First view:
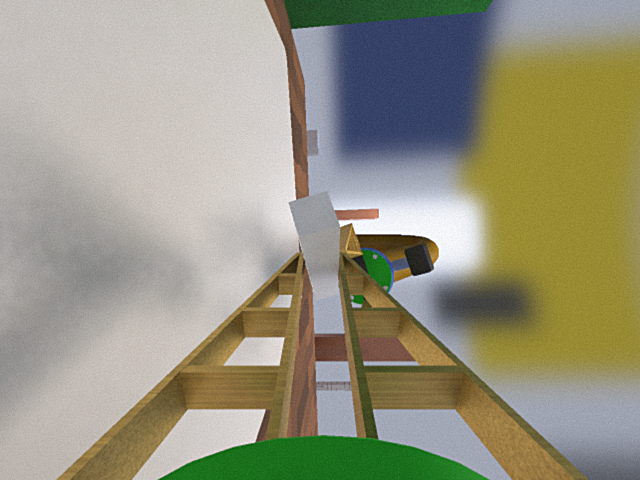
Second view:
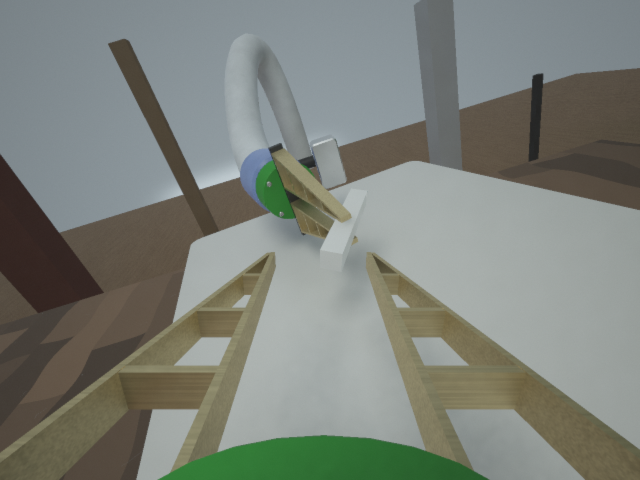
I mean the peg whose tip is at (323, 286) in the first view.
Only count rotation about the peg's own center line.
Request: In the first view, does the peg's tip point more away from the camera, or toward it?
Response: away
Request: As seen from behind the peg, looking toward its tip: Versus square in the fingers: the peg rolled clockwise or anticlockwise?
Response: anticlockwise
